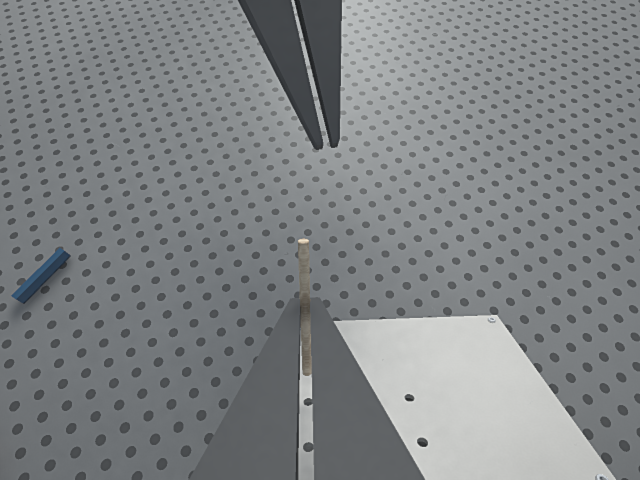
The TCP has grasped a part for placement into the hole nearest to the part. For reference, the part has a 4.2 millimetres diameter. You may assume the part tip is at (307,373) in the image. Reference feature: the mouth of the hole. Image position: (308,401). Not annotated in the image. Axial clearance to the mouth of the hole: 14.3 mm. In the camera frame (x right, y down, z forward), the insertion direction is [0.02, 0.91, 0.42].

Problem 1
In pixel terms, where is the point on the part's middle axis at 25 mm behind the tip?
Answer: (305,327)
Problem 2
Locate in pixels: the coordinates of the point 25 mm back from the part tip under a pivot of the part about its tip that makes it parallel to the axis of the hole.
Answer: (304,327)
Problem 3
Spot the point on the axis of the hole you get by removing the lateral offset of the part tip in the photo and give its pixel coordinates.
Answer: (307,377)
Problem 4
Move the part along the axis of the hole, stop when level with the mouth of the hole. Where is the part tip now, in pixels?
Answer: (308,396)
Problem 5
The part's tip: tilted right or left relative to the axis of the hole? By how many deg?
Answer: 0.9° left
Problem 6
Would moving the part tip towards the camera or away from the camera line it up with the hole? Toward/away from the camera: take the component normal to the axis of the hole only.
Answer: Towards
